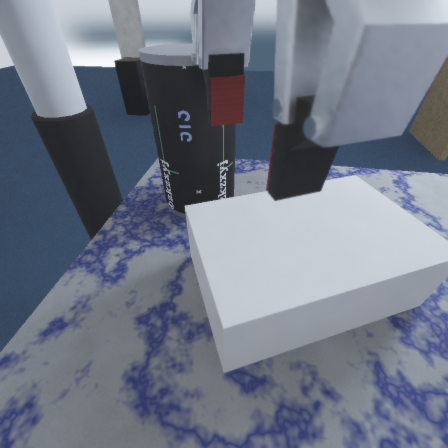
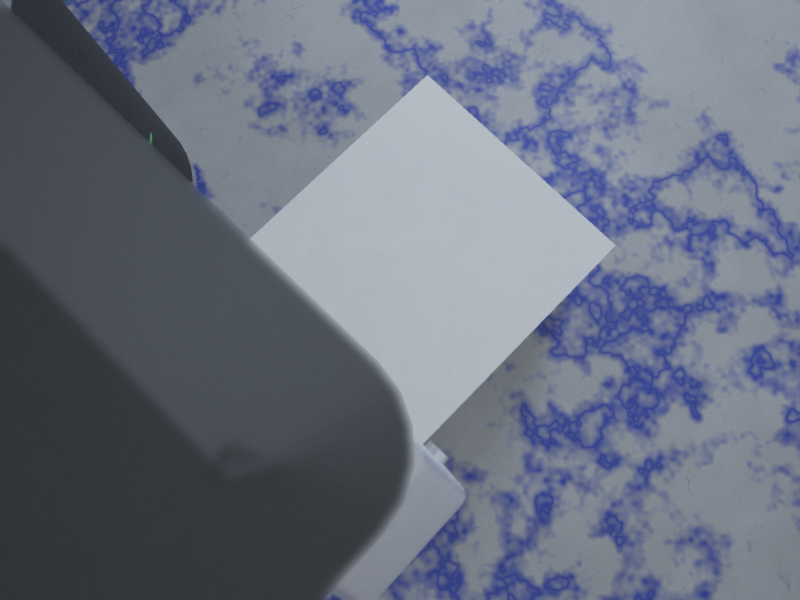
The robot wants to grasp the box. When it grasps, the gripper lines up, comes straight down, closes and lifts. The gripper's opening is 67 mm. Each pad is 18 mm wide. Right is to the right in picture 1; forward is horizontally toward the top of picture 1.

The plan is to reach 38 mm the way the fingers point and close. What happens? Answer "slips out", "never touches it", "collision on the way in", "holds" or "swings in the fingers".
never touches it
